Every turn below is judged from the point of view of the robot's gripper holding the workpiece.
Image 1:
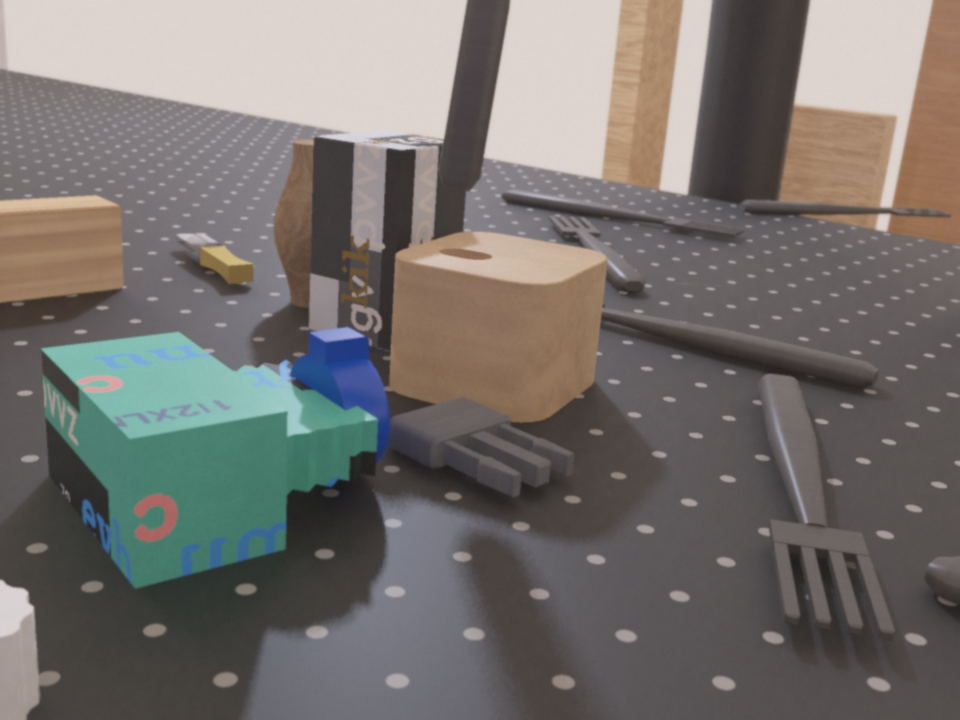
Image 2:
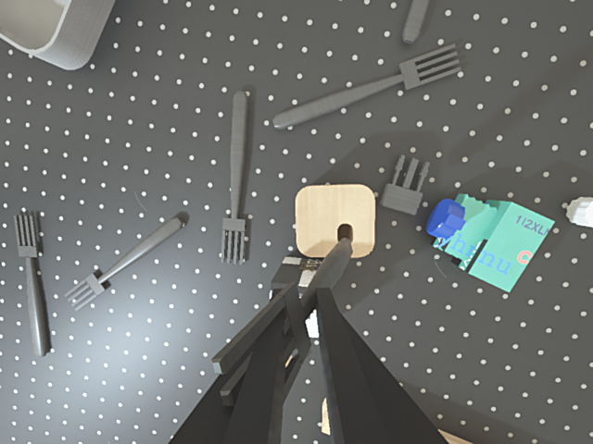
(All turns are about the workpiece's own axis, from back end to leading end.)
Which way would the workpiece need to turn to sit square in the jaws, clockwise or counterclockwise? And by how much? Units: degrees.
13 deg clockwise
